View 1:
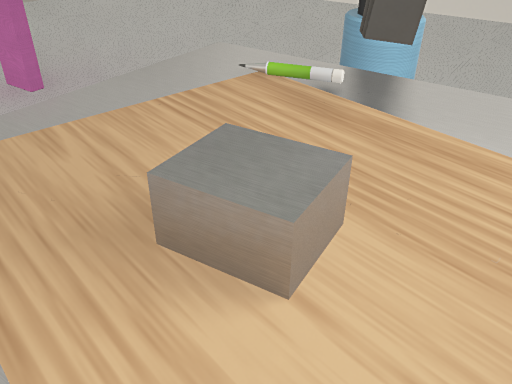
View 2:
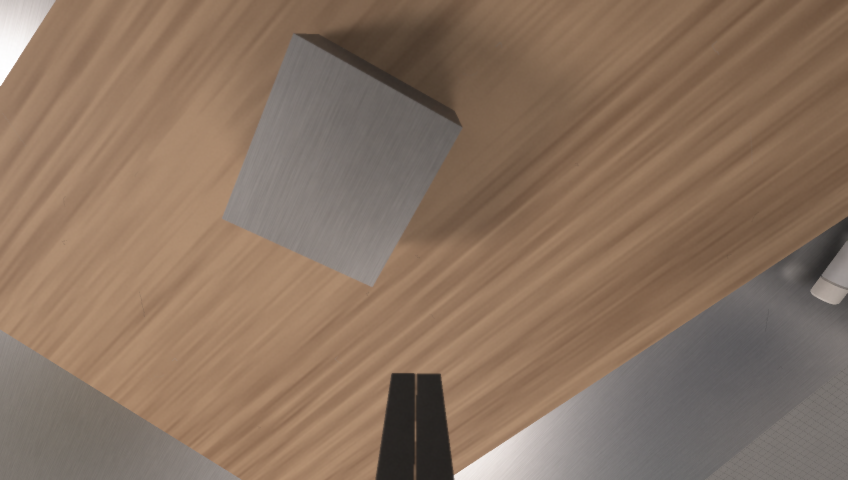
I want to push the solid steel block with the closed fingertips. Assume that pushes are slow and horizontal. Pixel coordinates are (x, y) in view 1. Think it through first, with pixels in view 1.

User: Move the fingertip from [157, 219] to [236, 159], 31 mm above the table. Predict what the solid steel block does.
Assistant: Center of mass: [253, 200]
Looking along the push, its line passes 12 mm left of the center of mass.
Pushing on the left turns it clockwise.
Answer: It slides, and turns clockwise by about 25° (seen from above).
